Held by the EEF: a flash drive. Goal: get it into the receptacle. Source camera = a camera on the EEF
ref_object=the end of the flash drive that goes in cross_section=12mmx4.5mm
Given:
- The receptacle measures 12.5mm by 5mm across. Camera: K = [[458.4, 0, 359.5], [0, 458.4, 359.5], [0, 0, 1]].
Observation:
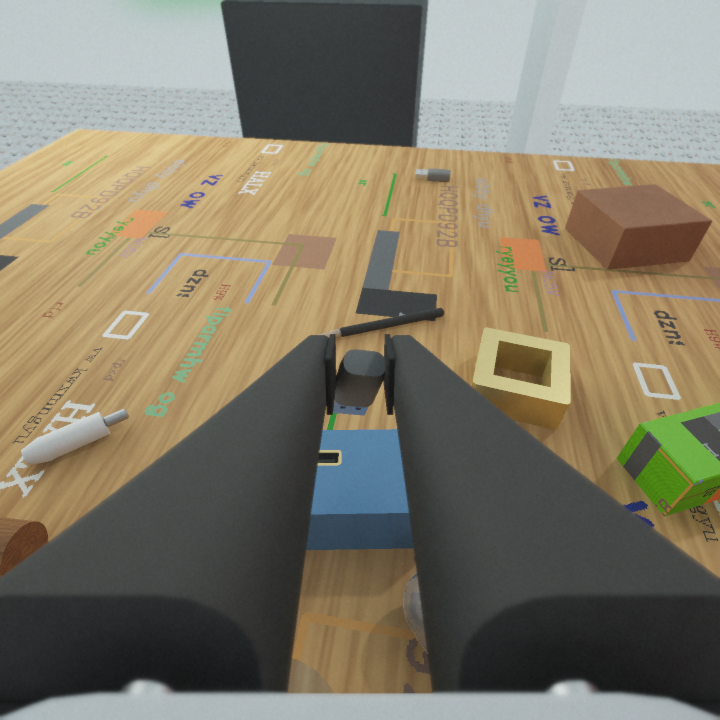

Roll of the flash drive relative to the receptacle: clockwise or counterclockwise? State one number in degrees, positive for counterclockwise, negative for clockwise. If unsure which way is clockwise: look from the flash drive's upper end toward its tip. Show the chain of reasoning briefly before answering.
Across its tip, its midline runs from (331, 407) to (364, 410)
Matched to the receptacle, that would run from (331, 407) to (364, 409)
So it's rolled about 1° clockwise
=> -1

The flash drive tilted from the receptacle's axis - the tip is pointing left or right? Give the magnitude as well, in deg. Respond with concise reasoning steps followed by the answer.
Tip at (348, 408)
30 mm back along its center line: (362, 368)
If it were straight, that would be at (346, 346)
The difference has a component of 13.8 px right
At about 3.26 px/mm, that's 13.8 / 3.26 = 4.2 mm
Its upper end leans asin(4.2 / 30) = 8° that way, so its tip points left
=> 8° left

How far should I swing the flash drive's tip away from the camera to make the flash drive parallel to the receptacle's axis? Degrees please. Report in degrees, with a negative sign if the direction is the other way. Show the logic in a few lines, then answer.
Tip at (348, 408)
30 mm back along its center line: (362, 368)
If it were straight, that would be at (346, 346)
The difference has a component of 19.7 px towards the camera
At about 2.24 px/mm, that's 19.7 / 2.24 = 8.8 mm
Its upper end leans asin(8.8 / 30) = 17° that way, so its tip points away from the camera
=> -17

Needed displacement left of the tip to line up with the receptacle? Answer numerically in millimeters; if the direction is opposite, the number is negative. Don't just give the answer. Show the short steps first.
Tip at (348, 408), receptacle at (323, 457)
Gap along the axis ≈ 29.2 mm
Pushed straight in, it lands at (349, 456)
Its miss has a component of 26.7 px right
Scale that way ≈ 2.5 px/mm
Offset = 26.7 / 2.5 = 10.7 mm
=> 10.7
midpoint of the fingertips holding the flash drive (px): (359, 359)
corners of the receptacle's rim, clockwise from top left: (307, 452), (338, 452), (338, 462), (306, 463)
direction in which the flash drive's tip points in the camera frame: [-0.17, 0.49, 0.85]
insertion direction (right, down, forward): [0.00, 0.72, 0.69]
